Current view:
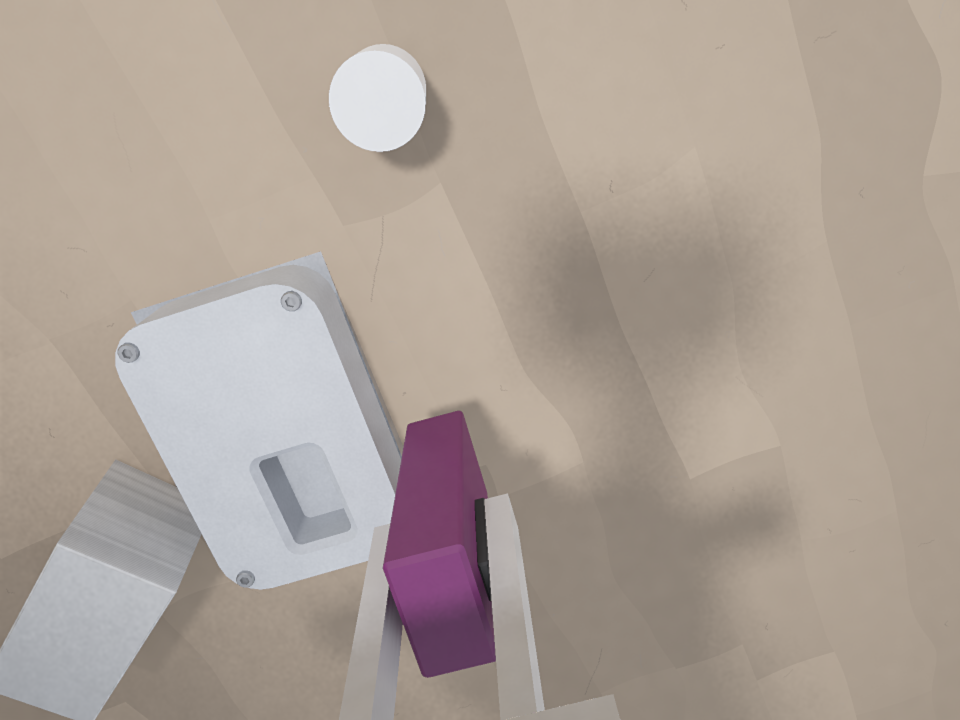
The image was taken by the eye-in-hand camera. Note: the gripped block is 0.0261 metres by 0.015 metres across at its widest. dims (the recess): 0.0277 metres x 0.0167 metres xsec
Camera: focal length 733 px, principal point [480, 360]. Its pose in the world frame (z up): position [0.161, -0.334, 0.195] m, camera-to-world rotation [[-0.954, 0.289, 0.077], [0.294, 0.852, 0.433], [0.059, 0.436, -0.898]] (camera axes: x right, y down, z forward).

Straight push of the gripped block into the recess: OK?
No. Tilt the gripped block's rear end 2° away from the camera, pivoting on its tip. Twist it 2° counterclockwise, as seen from its rear end. Move the gripped block 0.0348 m left and 0.0204 m away from the camera. Then push it straight in.
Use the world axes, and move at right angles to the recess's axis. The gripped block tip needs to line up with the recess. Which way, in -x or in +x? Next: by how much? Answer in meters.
0.0403 m +x
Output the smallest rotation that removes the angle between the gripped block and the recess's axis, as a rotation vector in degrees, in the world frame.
[-2, 0, 0]
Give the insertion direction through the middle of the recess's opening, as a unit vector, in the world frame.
[0.00, 0.10, -1.00]
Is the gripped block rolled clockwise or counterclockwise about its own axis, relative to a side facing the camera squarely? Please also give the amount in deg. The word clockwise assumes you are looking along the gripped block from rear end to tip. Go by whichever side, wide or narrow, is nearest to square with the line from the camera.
18° counterclockwise
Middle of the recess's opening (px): [304, 500]
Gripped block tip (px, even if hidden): [447, 459]
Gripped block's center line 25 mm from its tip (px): [446, 507]
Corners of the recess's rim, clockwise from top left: [254, 465], [314, 447], [352, 533], [295, 550]
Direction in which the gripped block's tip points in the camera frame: [-0.03, -0.31, 0.95]
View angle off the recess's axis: 33°
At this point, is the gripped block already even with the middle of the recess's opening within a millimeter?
Yes
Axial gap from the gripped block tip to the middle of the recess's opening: 0.0007 m
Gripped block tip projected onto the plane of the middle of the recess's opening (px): [447, 458]
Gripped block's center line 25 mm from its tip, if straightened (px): [446, 511]
